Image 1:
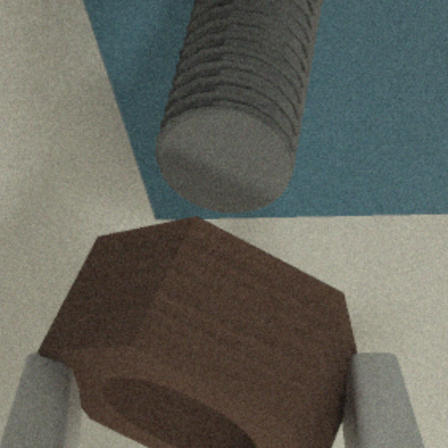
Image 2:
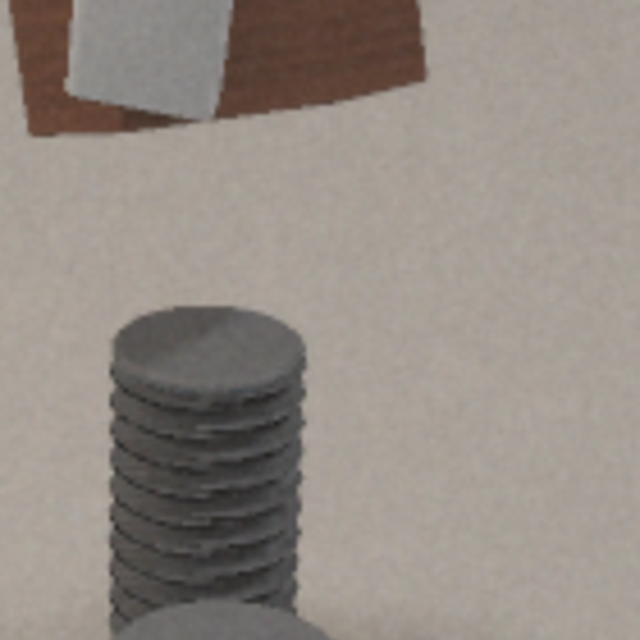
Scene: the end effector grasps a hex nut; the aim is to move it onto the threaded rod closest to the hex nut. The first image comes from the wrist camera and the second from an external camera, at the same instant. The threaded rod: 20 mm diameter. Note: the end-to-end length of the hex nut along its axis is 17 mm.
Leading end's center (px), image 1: [233, 303]
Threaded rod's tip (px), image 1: [223, 166]
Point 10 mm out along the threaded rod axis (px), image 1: [211, 218]
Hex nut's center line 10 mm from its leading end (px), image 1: [201, 371]
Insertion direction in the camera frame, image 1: [0.16, -0.83, 0.53]
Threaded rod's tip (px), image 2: [208, 341]
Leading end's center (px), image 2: [228, 109]
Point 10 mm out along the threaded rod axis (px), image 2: [210, 246]
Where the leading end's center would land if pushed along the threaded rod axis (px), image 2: [221, 365]
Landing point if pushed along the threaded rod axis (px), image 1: [261, 158]
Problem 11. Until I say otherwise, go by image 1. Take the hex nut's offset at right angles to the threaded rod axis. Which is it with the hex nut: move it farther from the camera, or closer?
Move it farther from the camera, 2.9 mm.
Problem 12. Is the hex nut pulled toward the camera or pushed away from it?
pulled
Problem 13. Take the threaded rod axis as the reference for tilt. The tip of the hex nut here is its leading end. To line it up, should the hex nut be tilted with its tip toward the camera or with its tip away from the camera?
Tilt it 13° with its tip away from the camera.
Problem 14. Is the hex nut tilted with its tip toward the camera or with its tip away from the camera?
It's tilted 13° with its tip toward the camera.
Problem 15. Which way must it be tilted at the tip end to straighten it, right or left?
left
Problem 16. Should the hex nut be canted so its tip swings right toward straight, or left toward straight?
Left
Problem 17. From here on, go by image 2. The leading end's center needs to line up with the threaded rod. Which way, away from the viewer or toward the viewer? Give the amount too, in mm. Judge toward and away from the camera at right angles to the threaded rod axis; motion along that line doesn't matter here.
Away, 5.6 mm
